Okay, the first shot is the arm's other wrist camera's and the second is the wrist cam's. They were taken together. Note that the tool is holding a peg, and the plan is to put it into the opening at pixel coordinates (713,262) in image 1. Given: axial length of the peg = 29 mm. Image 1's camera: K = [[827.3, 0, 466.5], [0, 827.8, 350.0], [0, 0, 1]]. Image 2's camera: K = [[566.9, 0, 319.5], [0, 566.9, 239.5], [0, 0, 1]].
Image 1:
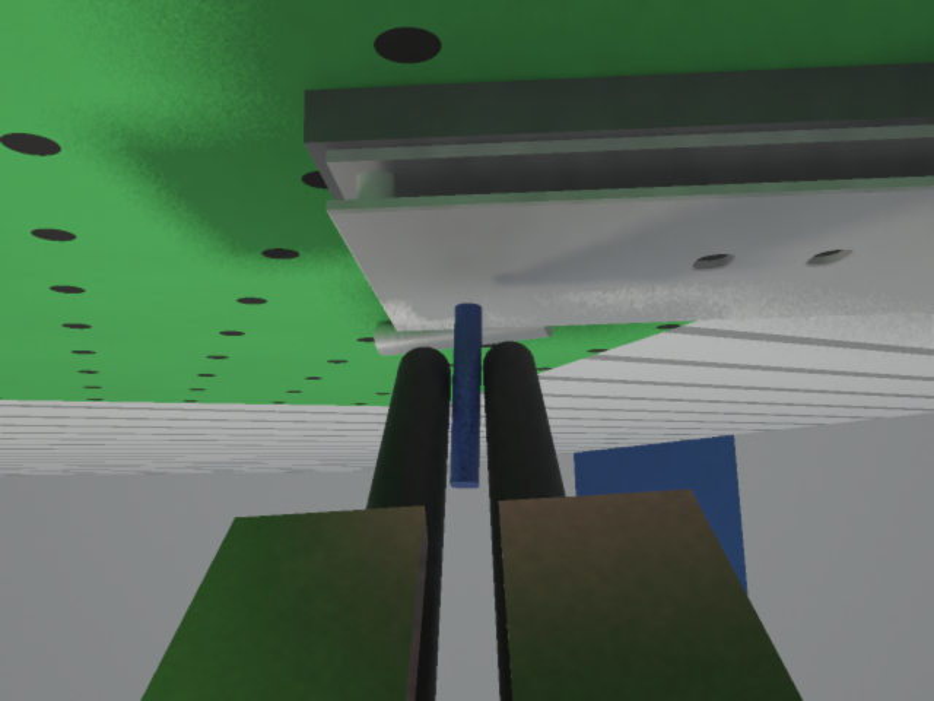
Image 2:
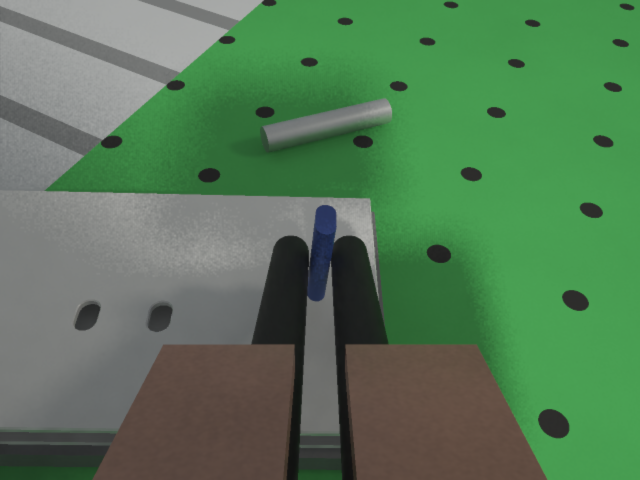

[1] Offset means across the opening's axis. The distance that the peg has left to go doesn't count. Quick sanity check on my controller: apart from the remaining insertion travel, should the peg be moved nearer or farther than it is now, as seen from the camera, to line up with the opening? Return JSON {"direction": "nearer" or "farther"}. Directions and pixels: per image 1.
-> {"direction": "nearer"}
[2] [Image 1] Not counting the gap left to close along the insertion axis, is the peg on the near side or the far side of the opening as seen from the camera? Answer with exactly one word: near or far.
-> far
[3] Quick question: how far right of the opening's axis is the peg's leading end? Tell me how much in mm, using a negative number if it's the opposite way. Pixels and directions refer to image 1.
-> -39.6
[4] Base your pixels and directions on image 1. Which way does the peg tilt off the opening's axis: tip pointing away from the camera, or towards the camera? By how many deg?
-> 7° away
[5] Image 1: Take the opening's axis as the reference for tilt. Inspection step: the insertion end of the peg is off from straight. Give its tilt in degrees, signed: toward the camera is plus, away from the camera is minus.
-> -7°
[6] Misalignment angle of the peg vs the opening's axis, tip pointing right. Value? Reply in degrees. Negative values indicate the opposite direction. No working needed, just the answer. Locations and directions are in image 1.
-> 2
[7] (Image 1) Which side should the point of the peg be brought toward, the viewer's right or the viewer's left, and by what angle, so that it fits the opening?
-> The viewer's left, 2°
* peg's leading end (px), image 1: (468, 311)
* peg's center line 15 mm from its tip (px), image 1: (466, 399)
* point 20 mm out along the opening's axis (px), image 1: (724, 388)
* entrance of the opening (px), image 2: (159, 316)
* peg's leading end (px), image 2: (316, 287)
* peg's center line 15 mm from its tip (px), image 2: (320, 255)
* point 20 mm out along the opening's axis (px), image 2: (143, 265)
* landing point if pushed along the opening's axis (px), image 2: (315, 299)
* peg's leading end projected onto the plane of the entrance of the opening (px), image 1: (467, 281)
